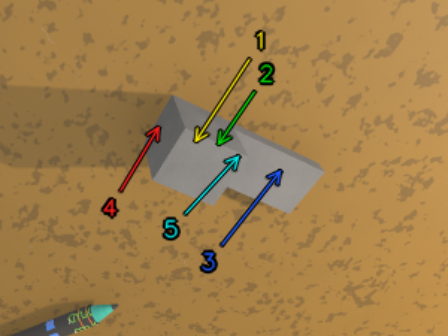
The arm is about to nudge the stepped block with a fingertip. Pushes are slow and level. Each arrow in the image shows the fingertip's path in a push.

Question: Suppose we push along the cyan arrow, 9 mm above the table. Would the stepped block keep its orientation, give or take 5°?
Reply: No.
